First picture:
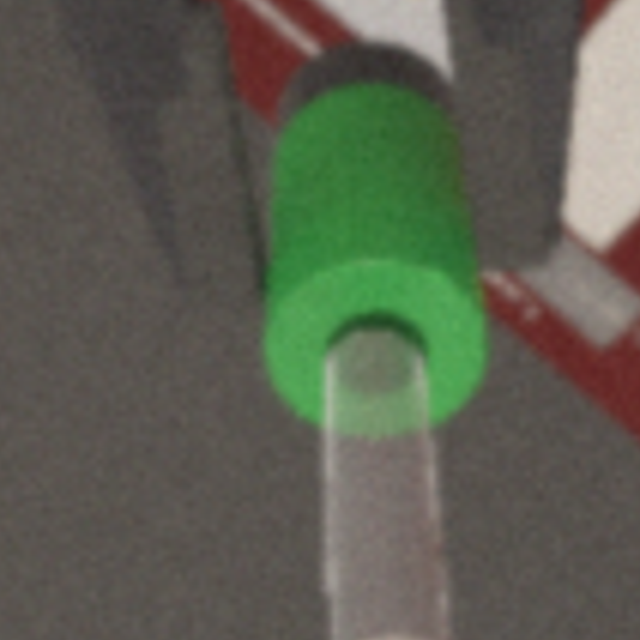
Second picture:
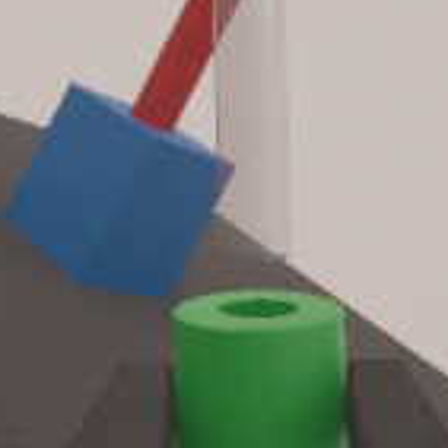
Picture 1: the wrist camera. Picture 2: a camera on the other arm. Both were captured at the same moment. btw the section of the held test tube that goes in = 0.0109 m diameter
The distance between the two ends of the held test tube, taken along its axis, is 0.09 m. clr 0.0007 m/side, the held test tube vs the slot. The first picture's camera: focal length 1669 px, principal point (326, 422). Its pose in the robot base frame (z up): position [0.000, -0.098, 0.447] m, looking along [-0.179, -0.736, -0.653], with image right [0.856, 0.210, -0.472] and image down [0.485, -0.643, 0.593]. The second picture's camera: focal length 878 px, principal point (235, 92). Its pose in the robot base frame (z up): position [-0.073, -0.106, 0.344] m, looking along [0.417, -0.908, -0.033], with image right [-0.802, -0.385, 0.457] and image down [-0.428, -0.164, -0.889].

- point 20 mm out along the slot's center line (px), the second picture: (256, 177)
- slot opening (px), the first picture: (377, 354)
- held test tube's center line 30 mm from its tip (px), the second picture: (250, 54)
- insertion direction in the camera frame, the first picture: [0.00, -0.64, 0.77]
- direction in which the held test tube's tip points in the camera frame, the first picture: [-0.02, -0.66, 0.75]
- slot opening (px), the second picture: (258, 308)
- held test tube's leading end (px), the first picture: (373, 365)
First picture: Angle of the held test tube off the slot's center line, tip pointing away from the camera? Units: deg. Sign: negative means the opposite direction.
-2
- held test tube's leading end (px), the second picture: (256, 257)
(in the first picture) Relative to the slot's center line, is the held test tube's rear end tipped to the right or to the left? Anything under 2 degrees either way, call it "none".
none
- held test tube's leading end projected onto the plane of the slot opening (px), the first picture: (372, 319)
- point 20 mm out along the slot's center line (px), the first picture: (381, 466)
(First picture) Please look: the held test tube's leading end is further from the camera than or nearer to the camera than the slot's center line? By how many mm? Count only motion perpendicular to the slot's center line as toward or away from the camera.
nearer, 5.0 mm
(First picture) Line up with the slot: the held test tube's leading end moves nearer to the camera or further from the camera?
further
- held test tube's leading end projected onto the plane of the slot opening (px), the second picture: (257, 316)
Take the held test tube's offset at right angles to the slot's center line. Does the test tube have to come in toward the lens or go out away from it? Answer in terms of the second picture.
out
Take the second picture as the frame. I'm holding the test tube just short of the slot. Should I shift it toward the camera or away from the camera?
I should shift it away from the camera.
